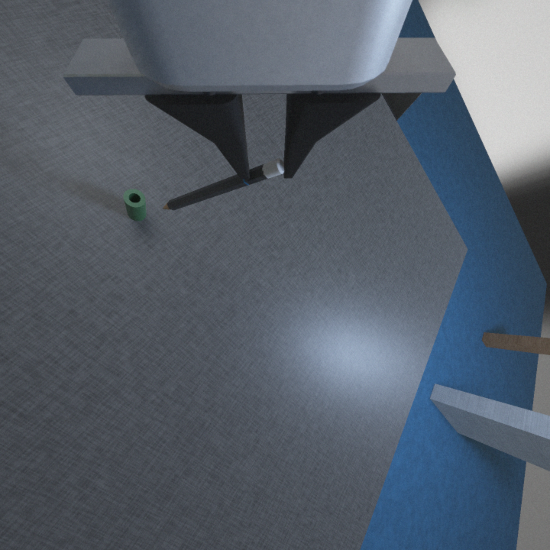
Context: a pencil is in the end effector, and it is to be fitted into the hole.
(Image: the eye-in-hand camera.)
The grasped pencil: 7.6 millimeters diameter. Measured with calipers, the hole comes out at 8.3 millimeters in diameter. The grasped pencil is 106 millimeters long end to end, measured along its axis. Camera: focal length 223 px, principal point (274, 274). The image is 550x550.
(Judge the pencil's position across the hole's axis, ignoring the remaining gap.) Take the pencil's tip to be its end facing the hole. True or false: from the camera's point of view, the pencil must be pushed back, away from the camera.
True
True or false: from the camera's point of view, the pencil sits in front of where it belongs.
True
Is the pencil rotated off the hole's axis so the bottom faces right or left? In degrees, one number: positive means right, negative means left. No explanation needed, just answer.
-29
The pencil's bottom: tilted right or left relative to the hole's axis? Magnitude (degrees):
29° left
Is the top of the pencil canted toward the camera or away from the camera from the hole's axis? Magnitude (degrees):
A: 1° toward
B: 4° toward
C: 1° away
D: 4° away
B
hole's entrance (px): (134, 198)
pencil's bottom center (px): (162, 208)
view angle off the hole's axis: 23°
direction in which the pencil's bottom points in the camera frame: [-0.85, 0.06, 0.52]
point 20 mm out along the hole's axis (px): (132, 187)
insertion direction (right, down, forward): [-0.48, 0.11, 0.87]
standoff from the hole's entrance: 23 mm
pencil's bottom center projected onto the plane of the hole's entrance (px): (161, 218)
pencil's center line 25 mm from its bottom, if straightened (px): (164, 194)
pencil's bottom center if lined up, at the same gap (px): (132, 185)
